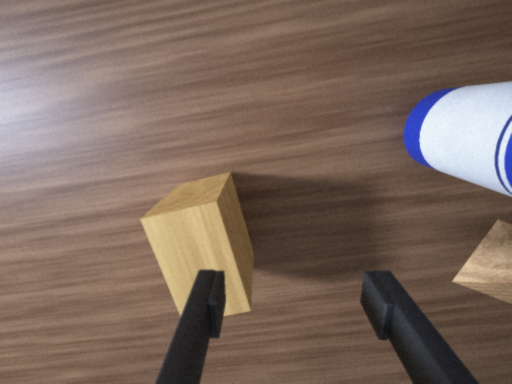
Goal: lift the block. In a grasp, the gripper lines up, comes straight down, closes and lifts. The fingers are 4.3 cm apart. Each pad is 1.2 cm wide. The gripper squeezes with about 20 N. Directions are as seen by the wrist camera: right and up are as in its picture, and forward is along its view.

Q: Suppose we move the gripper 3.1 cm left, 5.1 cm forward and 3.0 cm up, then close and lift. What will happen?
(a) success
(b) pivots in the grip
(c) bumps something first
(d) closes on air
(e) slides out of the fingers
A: c
